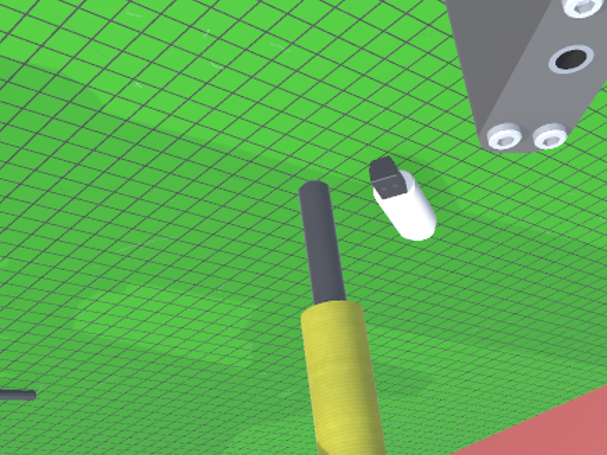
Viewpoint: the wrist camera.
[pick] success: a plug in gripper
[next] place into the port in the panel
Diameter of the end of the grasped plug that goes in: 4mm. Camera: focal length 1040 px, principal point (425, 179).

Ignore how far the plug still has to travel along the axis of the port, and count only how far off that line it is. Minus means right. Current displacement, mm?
36.4 mm

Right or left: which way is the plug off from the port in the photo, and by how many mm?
Left, 36.4 mm
